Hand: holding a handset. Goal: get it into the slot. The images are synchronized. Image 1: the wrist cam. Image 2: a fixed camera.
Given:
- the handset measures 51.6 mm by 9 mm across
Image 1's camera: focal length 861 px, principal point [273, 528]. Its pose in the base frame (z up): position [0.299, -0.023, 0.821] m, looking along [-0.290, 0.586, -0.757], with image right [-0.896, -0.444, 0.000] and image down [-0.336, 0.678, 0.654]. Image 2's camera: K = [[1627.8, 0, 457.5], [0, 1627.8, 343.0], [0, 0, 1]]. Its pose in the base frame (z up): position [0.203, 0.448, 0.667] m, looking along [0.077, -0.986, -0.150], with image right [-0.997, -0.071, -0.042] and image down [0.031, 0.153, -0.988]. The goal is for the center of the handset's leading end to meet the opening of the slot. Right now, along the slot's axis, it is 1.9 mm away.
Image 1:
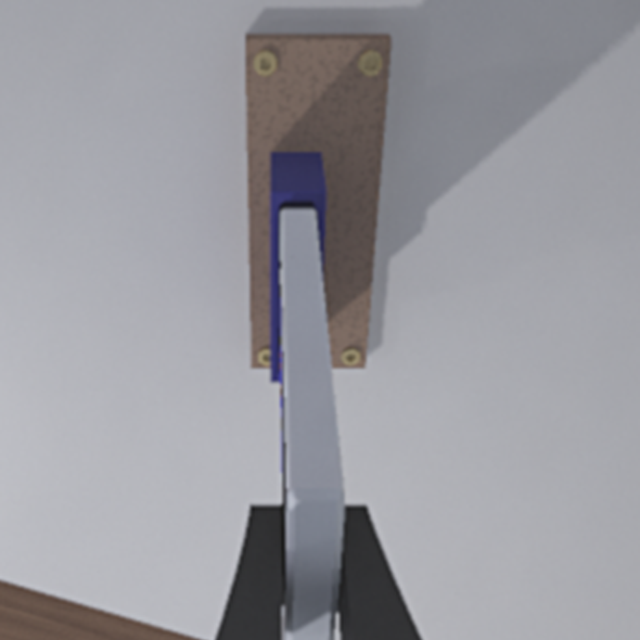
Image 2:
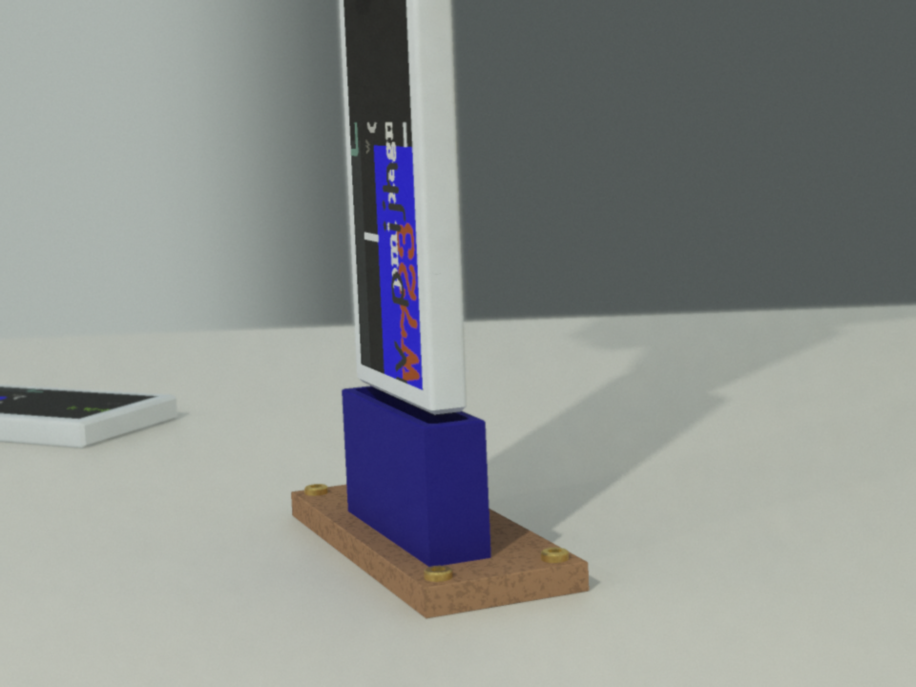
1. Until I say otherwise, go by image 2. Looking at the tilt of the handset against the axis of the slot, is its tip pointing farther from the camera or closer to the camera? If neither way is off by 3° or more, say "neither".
neither
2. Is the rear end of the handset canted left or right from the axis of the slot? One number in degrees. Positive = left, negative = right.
0
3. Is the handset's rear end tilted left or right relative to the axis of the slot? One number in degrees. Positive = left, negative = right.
0
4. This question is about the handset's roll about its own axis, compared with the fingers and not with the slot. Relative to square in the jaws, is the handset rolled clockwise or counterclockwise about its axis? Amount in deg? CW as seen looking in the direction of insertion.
0°
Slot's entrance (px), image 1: [296, 295]
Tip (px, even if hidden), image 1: [296, 299]
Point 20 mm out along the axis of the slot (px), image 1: [297, 329]
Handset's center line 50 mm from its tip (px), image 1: [301, 396]
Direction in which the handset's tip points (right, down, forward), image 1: [0.00, -0.66, 0.76]
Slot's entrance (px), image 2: [409, 403]
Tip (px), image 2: [409, 395]
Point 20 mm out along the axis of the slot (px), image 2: [405, 319]
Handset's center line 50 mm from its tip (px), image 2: [400, 183]
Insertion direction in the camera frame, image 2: [0.04, 0.99, 0.15]
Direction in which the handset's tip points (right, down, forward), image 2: [0.04, 0.99, 0.15]
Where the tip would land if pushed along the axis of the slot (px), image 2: [409, 403]
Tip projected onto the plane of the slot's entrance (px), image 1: [296, 296]
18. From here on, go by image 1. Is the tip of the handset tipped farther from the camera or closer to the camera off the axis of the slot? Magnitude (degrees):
0°
